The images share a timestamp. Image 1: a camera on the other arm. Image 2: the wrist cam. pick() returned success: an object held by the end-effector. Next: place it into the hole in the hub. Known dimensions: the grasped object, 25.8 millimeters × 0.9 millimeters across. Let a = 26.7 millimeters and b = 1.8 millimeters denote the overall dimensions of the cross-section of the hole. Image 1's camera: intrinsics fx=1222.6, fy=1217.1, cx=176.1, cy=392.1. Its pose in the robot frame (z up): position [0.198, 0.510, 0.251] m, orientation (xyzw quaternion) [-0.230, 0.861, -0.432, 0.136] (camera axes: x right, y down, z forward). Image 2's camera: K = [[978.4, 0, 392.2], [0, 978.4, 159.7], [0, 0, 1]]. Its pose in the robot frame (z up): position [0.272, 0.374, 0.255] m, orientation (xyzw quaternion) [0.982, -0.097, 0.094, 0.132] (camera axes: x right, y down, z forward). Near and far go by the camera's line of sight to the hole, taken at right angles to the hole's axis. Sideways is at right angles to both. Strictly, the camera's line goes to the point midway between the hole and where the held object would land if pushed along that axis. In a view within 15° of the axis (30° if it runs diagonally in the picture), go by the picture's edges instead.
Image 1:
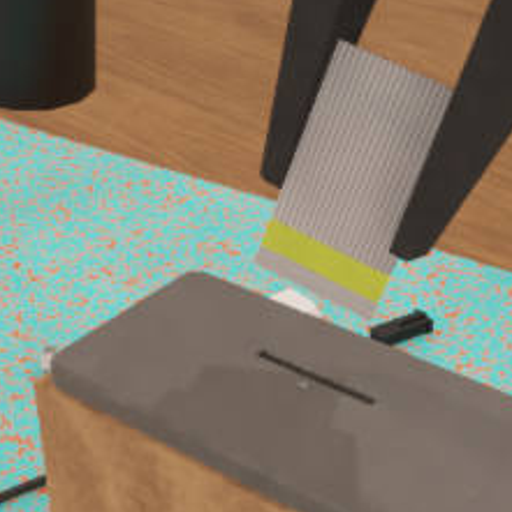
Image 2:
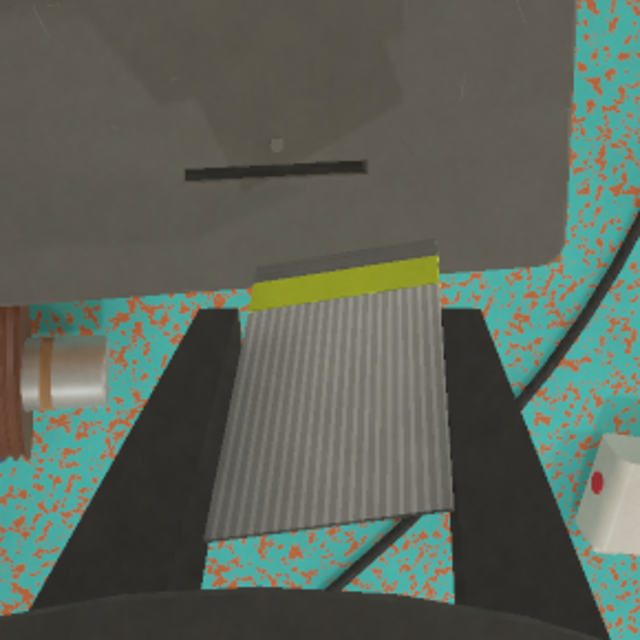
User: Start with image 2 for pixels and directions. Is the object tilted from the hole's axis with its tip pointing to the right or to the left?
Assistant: Right
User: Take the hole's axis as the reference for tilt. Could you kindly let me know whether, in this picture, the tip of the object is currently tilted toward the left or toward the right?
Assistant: The tip is tilted toward the right.
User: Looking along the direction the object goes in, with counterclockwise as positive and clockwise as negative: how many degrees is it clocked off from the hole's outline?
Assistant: 13°
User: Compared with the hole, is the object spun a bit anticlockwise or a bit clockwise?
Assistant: anticlockwise
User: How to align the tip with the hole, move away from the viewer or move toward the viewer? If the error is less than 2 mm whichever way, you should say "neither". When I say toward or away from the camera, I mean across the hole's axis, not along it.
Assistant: Toward
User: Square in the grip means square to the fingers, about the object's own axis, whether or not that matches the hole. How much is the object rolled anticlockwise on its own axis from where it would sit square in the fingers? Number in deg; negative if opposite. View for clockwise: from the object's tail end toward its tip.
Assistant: 11
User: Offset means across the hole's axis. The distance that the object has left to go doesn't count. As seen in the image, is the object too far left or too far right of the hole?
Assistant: Too far right
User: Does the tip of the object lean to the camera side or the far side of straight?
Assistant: It leans to the camera side, by 11°.
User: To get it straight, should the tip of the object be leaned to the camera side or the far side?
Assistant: Lean it 11° to the far side.
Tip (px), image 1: [311, 290]
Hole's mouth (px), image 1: [315, 376]
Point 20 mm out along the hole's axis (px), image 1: [318, 287]
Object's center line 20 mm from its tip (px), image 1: [349, 199]
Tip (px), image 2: [346, 254]
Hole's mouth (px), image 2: [277, 171]
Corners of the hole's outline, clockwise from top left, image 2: [185, 169], [366, 160], [366, 172], [185, 181]
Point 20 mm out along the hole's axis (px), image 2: [292, 210]
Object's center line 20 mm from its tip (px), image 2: [339, 350]
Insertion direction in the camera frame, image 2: [-0.21, -0.24, 0.95]
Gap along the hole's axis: 11.5 mm
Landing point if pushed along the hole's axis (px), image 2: [333, 229]
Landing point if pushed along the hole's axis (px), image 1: [309, 339]
